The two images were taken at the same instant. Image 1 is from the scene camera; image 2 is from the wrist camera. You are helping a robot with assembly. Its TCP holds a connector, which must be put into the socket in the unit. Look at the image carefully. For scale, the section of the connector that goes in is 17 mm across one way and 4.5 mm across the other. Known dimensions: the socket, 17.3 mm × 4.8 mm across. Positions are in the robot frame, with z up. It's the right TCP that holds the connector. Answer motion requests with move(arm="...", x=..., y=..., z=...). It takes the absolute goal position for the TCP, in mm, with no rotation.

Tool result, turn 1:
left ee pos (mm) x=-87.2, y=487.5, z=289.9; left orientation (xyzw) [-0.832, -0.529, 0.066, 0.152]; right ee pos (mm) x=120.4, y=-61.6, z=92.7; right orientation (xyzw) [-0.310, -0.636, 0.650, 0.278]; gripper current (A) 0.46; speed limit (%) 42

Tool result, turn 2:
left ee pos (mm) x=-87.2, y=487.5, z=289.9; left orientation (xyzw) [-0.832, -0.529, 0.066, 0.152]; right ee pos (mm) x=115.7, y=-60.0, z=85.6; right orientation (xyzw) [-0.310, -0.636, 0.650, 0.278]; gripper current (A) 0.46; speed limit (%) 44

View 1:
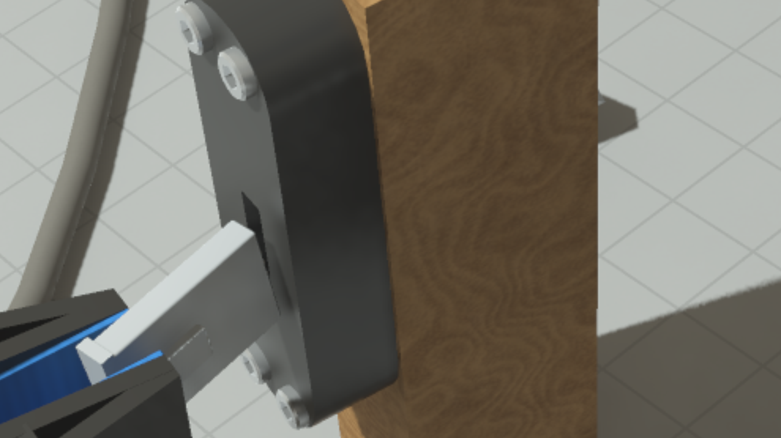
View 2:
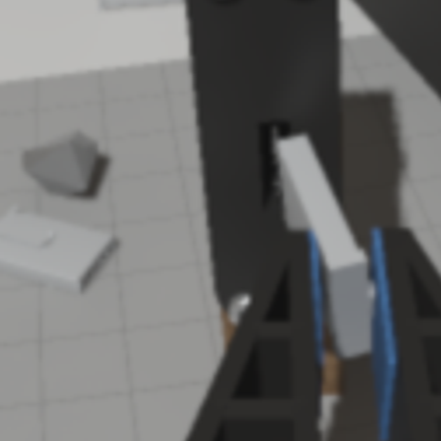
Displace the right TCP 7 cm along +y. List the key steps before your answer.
Now at x=115.7, y=-60.0, z=85.6
Move by x=0.0, y=70.0, z=0.0
x: 115.7 + 0.0 = 115.7
y: -60.0 + 70.0 = 10.0
z: 85.6 + 0.0 = 85.6
Final answer: move(arm="right", x=115.7, y=10.0, z=85.6)

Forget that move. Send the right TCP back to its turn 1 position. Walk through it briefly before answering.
Now at x=115.7, y=-60.0, z=85.6
Move by x=4.7, y=-1.6, z=7.1
x: 115.7 + 4.7 = 120.4
y: -60.0 - 1.6 = -61.6
z: 85.6 + 7.1 = 92.7
Final answer: move(arm="right", x=120.4, y=-61.6, z=92.7)
